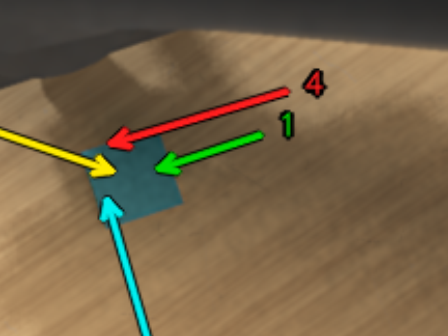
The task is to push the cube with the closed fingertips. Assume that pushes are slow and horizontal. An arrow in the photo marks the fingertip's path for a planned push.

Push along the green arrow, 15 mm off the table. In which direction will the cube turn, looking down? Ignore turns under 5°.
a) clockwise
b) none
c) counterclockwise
b
